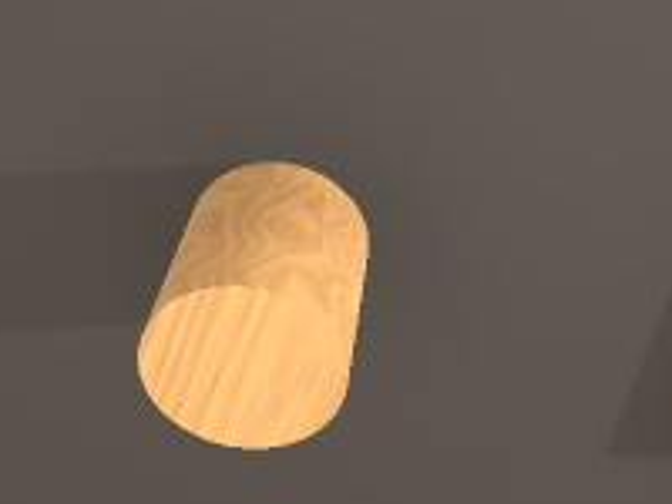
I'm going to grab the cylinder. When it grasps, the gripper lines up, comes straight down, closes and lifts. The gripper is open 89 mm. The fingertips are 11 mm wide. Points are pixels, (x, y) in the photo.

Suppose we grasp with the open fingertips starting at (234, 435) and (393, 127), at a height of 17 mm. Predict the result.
It's held firmly, and lifts cleanly.
